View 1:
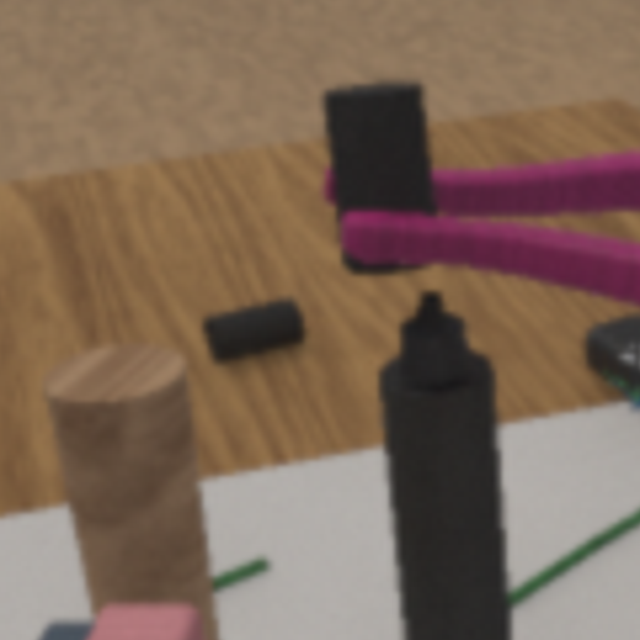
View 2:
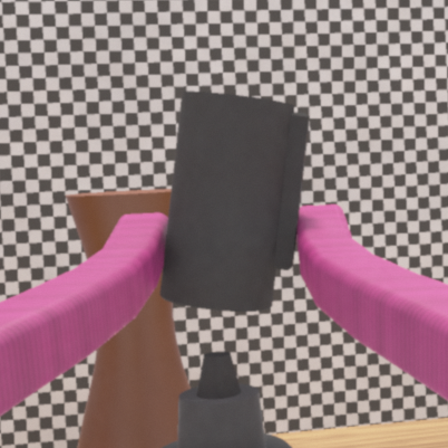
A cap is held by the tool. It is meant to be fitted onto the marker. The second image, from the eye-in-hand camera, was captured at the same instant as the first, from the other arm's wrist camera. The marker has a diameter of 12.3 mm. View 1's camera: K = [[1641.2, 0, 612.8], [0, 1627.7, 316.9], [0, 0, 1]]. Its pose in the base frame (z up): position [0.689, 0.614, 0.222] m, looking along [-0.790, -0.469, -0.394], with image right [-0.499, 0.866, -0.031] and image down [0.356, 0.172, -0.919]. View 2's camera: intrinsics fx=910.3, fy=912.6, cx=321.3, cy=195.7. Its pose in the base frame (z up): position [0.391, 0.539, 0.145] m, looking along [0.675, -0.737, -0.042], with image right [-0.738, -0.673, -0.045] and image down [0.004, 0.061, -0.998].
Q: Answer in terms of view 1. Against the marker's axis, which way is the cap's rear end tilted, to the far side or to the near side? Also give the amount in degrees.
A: far side, 9°
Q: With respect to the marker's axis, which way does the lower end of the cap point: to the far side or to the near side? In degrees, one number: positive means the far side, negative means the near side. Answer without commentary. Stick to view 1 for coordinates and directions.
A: -9
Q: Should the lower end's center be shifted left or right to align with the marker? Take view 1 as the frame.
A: right
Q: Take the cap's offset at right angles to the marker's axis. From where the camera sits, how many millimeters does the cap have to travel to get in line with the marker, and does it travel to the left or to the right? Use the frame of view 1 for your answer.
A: 5.7 mm, to the right
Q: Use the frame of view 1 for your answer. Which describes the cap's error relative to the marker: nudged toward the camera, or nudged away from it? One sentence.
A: It's nudged toward the camera.
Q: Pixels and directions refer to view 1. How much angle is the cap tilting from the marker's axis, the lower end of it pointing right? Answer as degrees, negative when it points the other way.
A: +2
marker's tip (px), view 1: (430, 295)
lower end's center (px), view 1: (392, 264)
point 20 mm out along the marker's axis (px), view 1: (420, 182)
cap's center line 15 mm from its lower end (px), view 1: (382, 175)
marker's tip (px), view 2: (217, 354)
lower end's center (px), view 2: (216, 301)
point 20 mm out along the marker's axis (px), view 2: (209, 209)
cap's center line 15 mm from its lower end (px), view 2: (227, 197)
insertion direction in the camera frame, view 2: [0.04, 1.00, 0.04]
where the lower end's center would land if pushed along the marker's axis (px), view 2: (218, 345)
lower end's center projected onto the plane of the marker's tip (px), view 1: (396, 299)
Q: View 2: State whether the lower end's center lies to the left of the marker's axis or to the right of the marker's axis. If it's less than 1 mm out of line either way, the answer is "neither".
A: neither
